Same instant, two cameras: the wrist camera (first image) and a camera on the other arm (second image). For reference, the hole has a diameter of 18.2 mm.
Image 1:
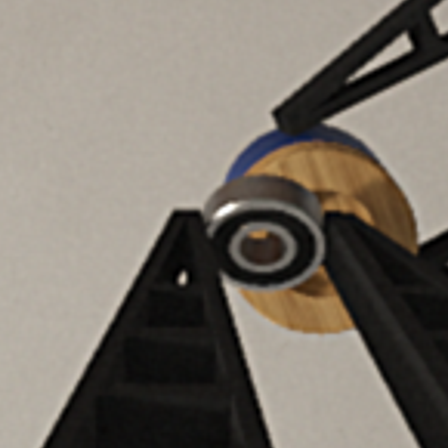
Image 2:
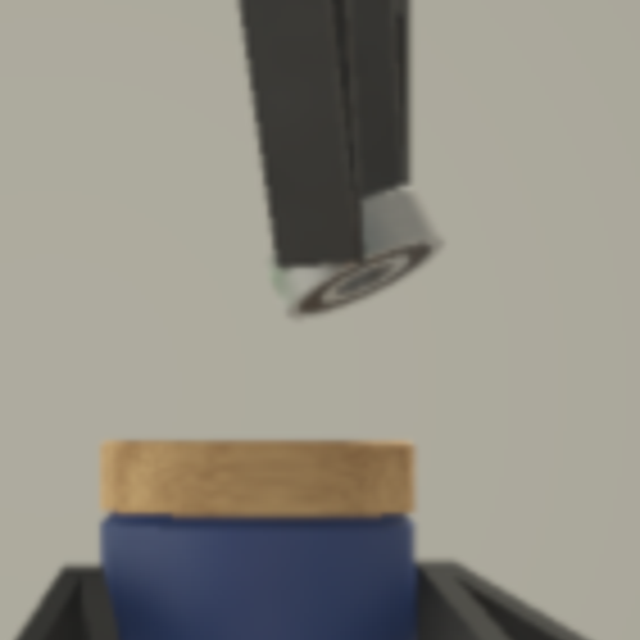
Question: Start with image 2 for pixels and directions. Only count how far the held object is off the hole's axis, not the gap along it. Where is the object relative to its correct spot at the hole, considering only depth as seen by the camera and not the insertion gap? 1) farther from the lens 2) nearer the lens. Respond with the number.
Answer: 1
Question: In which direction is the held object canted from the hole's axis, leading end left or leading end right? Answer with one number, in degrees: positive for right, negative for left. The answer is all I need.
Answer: 24
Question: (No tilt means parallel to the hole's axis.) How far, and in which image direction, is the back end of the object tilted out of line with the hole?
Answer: 24° to the left
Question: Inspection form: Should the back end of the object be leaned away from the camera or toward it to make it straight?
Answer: The back end should be leaned 9° toward the camera.
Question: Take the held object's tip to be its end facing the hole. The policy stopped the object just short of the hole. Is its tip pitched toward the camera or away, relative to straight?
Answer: Its tip is pitched toward the camera.
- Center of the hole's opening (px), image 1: (321, 244)
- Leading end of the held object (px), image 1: (262, 221)
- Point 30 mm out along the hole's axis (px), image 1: (349, 311)
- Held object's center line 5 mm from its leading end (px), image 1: (262, 244)
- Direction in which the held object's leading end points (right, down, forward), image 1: [0.08, -0.58, 0.81]
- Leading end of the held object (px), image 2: (365, 279)
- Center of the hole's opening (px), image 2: (255, 441)
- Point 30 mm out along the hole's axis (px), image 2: (254, 143)
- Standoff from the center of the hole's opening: 17.0 mm
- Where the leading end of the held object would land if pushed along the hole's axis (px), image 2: (366, 442)
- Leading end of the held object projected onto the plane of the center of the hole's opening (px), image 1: (254, 191)
